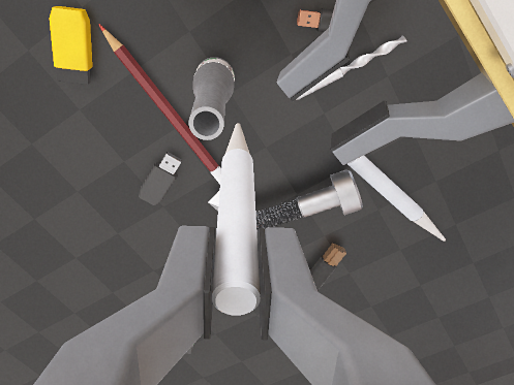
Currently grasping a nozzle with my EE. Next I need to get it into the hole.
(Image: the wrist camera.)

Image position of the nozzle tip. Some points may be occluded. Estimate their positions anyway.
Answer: (237, 125)
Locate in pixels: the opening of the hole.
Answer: (206, 123)
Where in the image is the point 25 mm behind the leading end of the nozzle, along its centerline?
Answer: (237, 149)
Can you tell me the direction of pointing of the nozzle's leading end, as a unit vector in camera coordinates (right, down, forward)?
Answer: [0.01, -0.55, 0.84]
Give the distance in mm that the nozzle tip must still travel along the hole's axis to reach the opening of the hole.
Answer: 2.2 mm
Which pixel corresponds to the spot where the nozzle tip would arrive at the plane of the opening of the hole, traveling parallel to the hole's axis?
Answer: (237, 123)
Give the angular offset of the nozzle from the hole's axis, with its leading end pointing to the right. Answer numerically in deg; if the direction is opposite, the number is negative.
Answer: 0
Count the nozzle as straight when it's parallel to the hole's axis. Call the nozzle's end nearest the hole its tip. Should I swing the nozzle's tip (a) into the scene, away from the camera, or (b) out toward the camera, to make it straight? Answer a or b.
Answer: a
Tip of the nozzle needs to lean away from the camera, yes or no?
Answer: Yes
